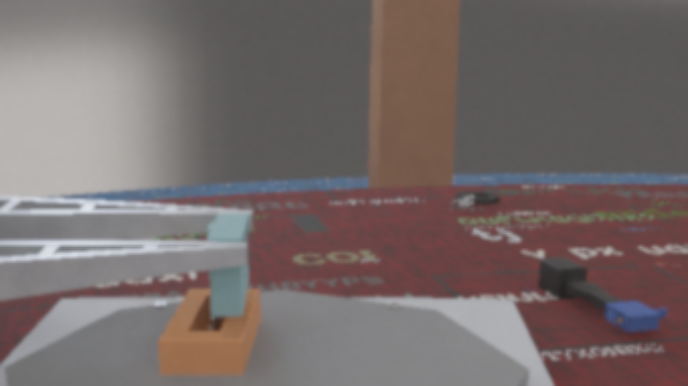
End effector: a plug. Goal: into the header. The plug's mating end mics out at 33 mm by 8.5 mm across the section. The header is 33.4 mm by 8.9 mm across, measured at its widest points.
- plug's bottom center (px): (230, 299)
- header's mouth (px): (212, 312)
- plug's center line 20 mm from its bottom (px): (229, 230)
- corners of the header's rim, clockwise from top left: (206, 295), (235, 295), (220, 331), (187, 331)
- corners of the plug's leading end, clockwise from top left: (220, 284), (248, 284), (242, 316), (210, 317)
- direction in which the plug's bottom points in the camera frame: [-0.04, 0.92, 0.39]
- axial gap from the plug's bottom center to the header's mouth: 2.7 mm
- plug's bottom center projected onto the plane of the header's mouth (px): (231, 308)
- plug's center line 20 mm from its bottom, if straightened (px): (228, 230)
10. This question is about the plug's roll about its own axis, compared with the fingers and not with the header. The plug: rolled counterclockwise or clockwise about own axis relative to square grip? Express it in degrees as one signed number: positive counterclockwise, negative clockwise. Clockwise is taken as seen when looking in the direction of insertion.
-0.8
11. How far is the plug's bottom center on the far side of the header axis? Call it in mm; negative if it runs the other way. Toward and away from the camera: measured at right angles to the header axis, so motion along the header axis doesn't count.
2.7
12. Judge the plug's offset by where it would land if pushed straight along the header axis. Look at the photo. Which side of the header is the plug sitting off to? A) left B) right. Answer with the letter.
B
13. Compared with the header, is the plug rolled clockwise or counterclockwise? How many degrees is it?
counterclockwise, 3.5 degrees
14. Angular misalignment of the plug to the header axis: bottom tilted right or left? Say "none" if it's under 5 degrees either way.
none
